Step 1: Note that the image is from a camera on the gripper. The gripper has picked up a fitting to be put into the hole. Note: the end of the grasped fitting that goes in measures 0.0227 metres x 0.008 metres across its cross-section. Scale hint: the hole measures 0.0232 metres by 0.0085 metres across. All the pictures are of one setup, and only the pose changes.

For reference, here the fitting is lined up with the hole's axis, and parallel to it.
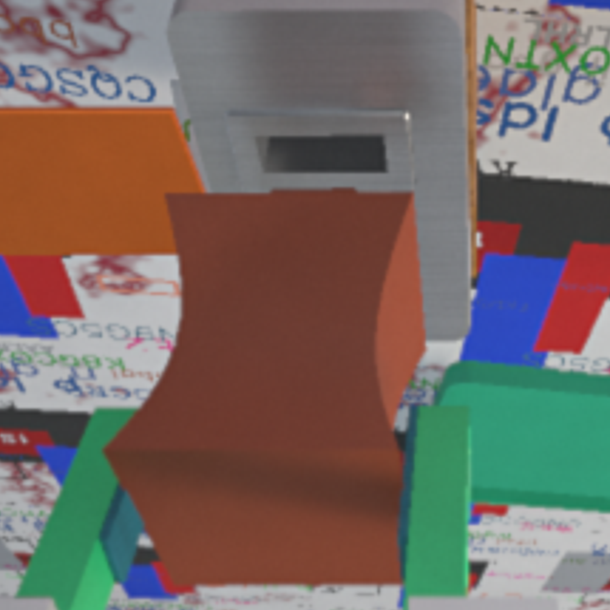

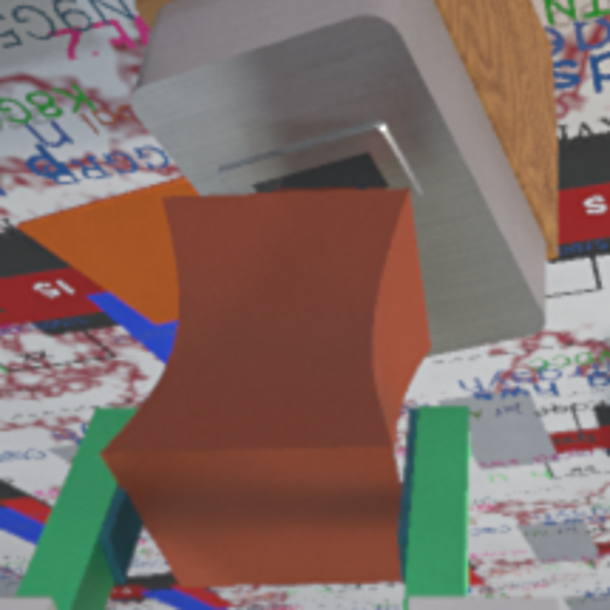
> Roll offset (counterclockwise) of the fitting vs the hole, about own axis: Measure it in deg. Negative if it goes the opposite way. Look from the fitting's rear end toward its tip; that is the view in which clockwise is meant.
-18

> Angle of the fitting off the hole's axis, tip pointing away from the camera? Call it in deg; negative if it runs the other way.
3

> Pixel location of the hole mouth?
[320, 185]

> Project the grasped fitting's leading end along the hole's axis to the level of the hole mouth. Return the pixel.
[319, 185]

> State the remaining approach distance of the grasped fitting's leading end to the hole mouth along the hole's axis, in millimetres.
3 mm

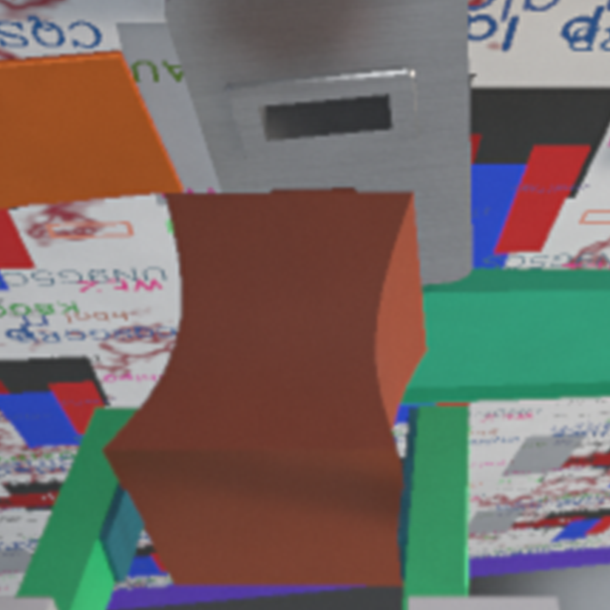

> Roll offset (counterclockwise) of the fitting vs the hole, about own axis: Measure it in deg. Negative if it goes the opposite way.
0

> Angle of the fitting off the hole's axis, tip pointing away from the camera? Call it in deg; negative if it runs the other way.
7

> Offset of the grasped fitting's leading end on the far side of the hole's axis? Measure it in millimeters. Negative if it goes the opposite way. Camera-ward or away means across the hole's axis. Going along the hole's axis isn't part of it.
4

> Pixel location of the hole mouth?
[326, 118]

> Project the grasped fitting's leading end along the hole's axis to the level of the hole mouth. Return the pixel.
[312, 133]

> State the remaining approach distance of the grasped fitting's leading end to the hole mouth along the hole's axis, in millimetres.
15 mm

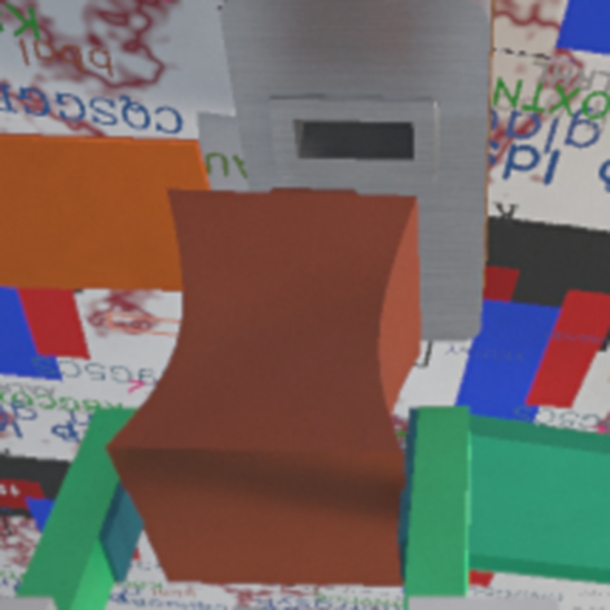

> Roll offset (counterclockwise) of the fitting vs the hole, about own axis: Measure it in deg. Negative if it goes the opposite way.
0

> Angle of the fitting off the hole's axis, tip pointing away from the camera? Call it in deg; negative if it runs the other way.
-7

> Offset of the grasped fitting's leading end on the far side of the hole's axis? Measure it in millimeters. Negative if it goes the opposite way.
-4

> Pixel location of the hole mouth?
[354, 140]

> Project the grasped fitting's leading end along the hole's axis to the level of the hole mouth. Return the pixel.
[330, 115]

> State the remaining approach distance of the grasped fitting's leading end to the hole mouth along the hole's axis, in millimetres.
27 mm

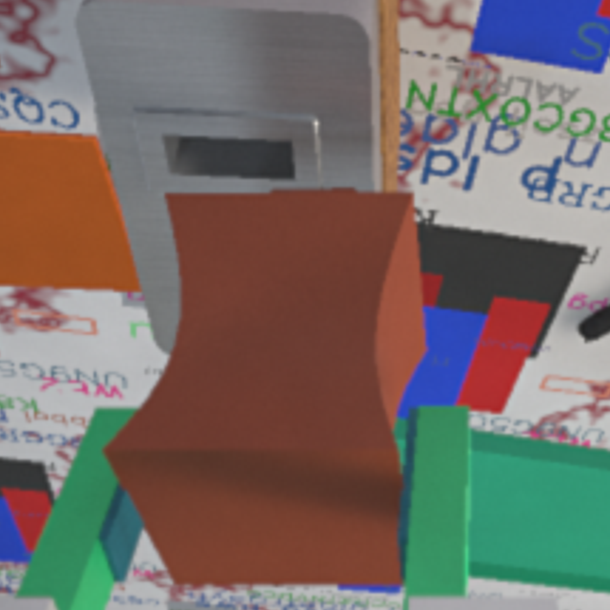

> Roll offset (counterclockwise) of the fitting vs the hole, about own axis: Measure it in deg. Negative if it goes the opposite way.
4

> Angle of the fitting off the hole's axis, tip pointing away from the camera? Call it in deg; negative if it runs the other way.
-5

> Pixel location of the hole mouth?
[230, 158]

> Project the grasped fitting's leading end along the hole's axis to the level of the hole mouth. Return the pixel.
[322, 159]

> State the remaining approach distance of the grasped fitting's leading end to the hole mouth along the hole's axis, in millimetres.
12 mm
